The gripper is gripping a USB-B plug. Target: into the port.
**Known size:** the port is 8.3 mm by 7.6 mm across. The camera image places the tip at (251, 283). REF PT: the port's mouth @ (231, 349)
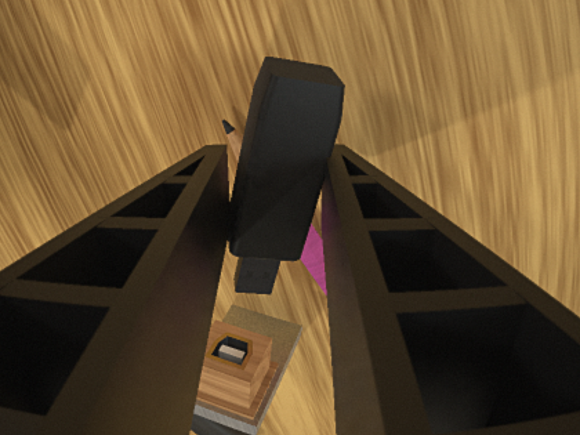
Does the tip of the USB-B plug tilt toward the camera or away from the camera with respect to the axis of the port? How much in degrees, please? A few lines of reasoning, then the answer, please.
If it were straight, the USB-B plug would be seen about 45° from end-on
It's seen about 49° from end-on
Its back end leans 49 - 45 = 4° away from the camera, so its tip points toward the camera
Answer: Toward, 4°
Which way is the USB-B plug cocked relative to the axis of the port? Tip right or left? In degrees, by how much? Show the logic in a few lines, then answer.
Tip at (251, 283)
30 mm back along its center line: (280, 166)
If it were straight, that would be at (256, 168)
The difference has a component of 24.6 px right
At about 5.28 px/mm, that's 24.6 / 5.28 = 4.7 mm
Its back end leans asin(4.7 / 30) = 9° that way, so its tip points left
Answer: Left, 9°
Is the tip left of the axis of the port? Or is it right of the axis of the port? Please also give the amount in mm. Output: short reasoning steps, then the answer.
Tip at (251, 283), port at (231, 349)
Gap along the axis ≈ 25.0 mm
Pushed straight in, it lands at (248, 351)
Its miss has a component of 16.6 px right
Scale that way ≈ 3.91 px/mm
Offset = 16.6 / 3.91 = 4.2 mm
Answer: Right, 4.2 mm
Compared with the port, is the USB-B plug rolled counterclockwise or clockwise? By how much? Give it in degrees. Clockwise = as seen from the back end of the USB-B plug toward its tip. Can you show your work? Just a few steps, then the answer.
Across its tip, its midline runs from (233, 281) to (268, 284)
Matched to the port, that would run from (234, 276) to (267, 289)
So it's rolled about 27° counterclockwise
Answer: Counterclockwise, 27°
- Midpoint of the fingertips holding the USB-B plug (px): (275, 184)
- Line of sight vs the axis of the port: 38°
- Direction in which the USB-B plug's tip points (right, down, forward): [-0.20, 0.88, 0.43]
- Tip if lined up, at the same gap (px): (232, 281)
